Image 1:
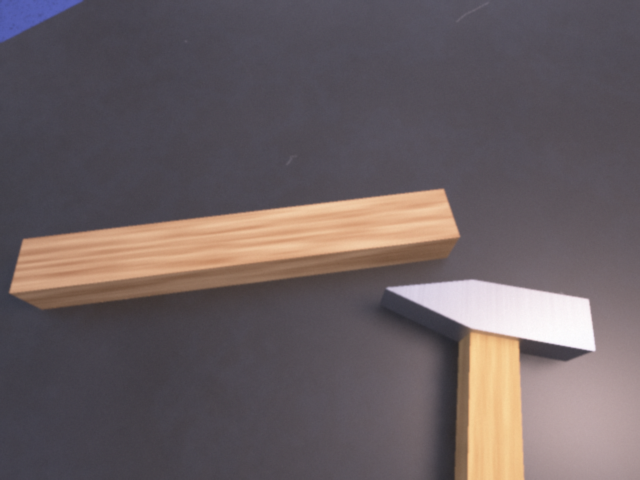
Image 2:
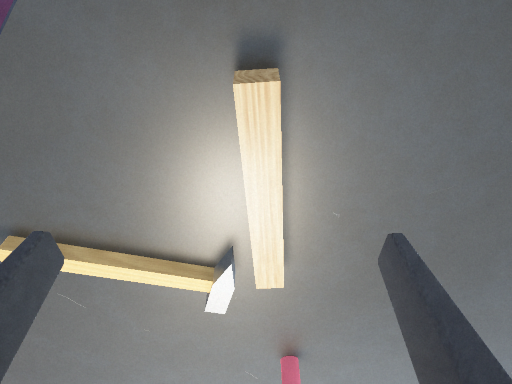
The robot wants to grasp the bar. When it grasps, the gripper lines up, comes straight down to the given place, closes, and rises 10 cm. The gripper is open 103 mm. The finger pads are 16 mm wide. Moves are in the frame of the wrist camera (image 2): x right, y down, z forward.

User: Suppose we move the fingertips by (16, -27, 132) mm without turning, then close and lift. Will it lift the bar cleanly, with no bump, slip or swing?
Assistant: Yes

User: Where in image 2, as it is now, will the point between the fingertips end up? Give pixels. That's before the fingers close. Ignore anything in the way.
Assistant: (263, 178)

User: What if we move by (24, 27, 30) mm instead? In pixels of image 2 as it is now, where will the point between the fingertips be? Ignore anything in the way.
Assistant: (287, 299)

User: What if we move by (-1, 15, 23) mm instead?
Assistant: (225, 274)
